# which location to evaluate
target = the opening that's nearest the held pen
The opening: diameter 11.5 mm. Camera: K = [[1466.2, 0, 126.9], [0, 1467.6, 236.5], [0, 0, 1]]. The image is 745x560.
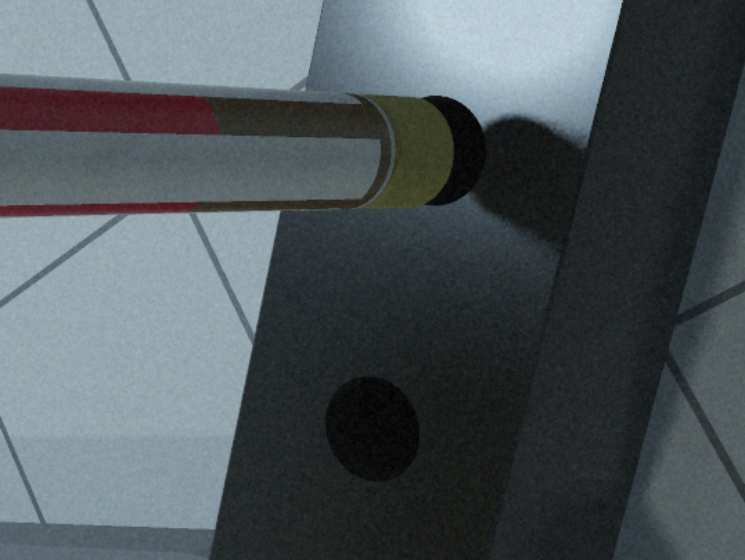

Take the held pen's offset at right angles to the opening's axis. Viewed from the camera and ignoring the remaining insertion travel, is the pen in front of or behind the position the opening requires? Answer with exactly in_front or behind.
in_front

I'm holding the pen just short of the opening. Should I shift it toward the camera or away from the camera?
I should shift it away from the camera.

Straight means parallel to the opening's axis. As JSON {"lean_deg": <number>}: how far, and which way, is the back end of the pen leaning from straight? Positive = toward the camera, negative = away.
{"lean_deg": -9.9}

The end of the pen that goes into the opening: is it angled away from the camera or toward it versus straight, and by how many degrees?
Toward the camera, 9.9°
